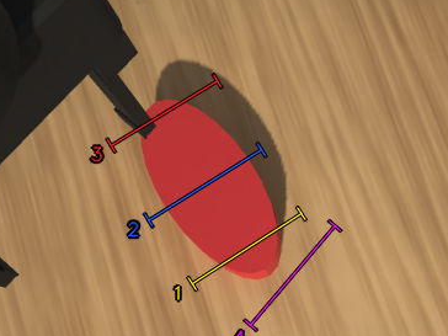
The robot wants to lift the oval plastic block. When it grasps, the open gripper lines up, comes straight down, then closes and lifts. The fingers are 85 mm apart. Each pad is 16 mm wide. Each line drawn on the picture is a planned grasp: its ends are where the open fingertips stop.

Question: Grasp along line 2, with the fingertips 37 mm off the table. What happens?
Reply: The fingers miss it, and close on air.
